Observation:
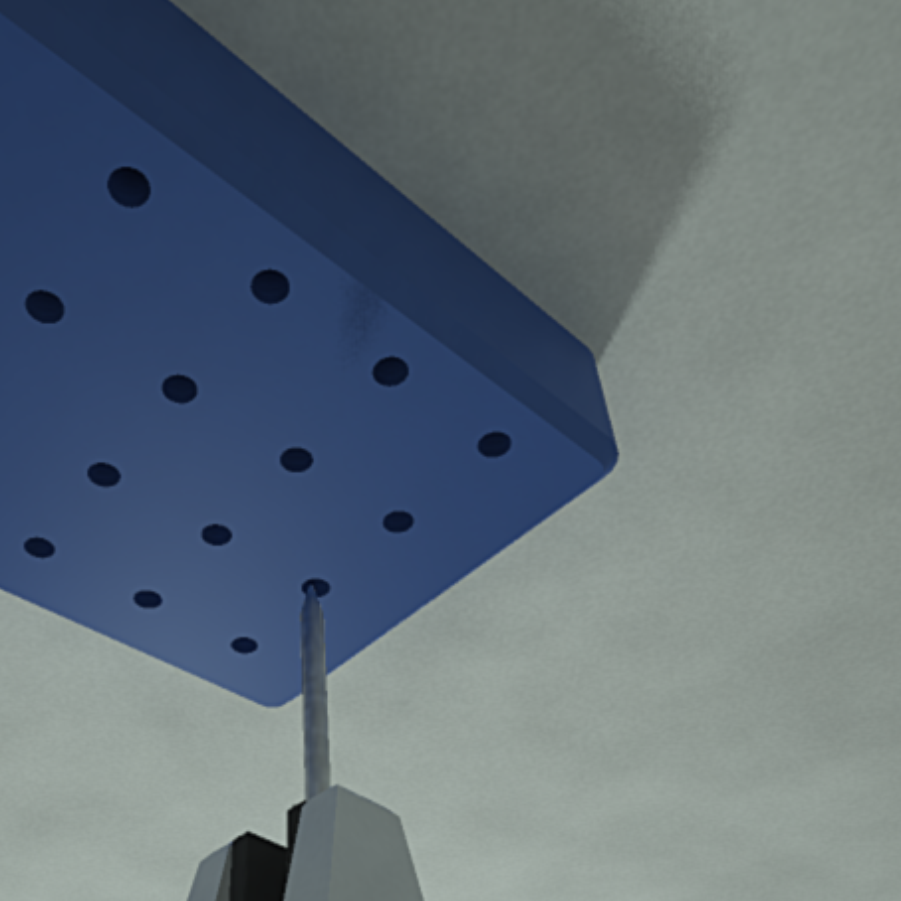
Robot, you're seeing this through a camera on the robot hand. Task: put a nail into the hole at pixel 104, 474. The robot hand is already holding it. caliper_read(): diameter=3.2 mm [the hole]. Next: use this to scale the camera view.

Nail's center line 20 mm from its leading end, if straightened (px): (311, 768)
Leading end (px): (310, 585)

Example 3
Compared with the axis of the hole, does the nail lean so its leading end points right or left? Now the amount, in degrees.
Left, 2 degrees

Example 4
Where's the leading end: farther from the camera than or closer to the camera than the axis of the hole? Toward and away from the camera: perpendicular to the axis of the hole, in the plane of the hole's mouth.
Farther

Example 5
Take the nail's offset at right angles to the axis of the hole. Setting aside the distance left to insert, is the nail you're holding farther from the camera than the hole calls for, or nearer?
Farther
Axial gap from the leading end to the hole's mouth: 10 mm
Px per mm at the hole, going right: 10.5

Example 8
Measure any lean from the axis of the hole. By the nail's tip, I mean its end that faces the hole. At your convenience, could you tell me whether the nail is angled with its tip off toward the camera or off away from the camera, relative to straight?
Toward

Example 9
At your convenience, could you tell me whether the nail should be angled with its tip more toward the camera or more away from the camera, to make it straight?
Away
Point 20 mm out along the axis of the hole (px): (76, 637)
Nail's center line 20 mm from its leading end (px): (317, 777)
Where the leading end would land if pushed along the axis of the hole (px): (310, 506)
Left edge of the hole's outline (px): (87, 473)
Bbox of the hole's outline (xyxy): [87, 462, 120, 487]
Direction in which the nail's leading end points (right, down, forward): [-0.03, -0.85, 0.52]
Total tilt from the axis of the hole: 5 degrees
